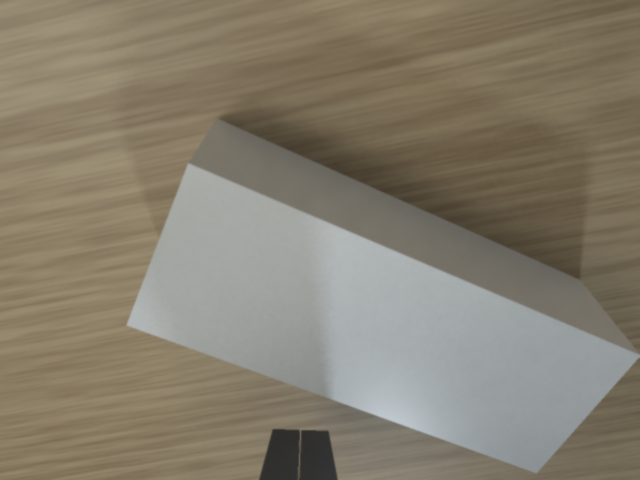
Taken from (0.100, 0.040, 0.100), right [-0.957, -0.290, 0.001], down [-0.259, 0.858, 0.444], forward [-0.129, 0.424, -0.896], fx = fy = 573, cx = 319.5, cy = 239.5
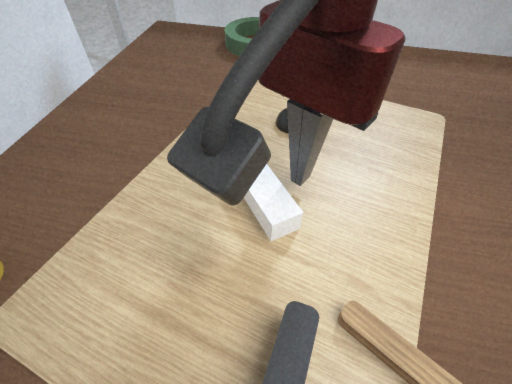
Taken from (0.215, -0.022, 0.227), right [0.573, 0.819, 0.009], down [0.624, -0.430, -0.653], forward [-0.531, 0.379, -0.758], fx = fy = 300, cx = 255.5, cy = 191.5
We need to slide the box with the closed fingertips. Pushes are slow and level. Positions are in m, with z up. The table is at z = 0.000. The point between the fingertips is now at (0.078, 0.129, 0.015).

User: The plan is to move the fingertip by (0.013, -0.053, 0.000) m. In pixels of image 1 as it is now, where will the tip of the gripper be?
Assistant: (315, 209)

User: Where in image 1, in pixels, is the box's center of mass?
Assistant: (380, 299)

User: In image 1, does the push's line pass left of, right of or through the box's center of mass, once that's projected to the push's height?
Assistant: Left of it

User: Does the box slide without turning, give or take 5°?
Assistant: No.

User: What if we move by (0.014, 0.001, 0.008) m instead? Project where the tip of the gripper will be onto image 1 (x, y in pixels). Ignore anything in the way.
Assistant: (223, 475)
